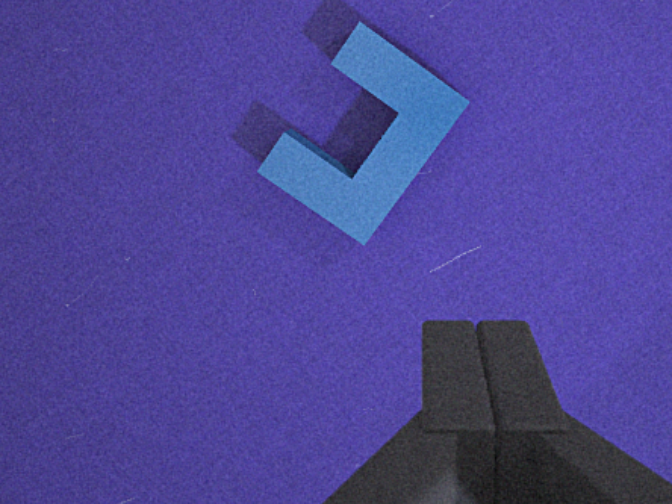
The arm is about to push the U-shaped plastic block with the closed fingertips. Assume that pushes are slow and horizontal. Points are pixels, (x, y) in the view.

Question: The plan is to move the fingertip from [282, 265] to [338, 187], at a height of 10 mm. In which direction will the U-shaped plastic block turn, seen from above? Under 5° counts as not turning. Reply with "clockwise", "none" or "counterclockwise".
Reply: none

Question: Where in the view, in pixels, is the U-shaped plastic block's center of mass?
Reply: [371, 140]
